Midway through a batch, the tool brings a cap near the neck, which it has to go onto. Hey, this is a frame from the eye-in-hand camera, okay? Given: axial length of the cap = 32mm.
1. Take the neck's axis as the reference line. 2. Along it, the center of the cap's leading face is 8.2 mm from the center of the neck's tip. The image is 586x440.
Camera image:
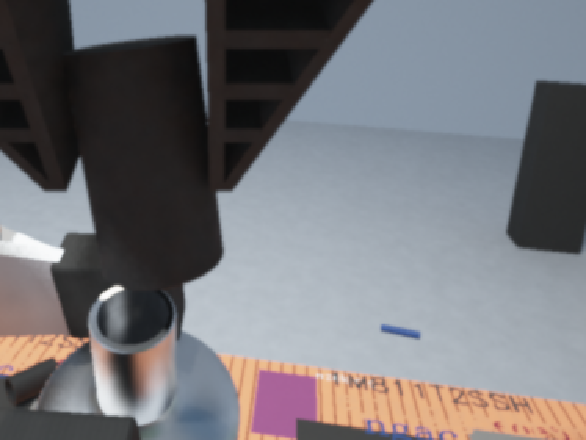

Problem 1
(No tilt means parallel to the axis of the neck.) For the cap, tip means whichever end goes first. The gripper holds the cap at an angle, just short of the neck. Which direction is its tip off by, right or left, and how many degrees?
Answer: Right, 7 degrees
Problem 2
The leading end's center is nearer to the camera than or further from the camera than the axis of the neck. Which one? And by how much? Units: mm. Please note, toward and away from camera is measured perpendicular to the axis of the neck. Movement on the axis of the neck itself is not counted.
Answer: Further, 2.9 mm
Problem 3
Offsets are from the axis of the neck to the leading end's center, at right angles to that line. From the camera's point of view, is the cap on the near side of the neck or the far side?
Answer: The far side.
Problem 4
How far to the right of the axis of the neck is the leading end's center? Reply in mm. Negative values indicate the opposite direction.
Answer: +4.9
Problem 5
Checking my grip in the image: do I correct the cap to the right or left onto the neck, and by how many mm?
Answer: Left, 4.9 mm
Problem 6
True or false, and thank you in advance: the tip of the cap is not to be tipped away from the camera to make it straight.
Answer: False
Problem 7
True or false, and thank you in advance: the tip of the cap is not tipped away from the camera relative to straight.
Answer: True
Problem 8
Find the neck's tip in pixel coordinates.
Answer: (132, 314)
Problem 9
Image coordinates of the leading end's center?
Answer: (163, 259)
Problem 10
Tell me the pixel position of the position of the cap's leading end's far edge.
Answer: (163, 235)
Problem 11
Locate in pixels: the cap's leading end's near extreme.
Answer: (164, 290)
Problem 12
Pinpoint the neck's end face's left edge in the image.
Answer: (88, 318)
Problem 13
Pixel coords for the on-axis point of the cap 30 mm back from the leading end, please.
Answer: (132, 57)
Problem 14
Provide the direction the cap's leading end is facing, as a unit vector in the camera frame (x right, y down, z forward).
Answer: [0.12, 0.96, 0.25]
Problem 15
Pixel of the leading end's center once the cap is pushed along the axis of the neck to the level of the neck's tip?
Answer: (164, 297)
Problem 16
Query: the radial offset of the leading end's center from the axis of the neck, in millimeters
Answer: 5.7 mm
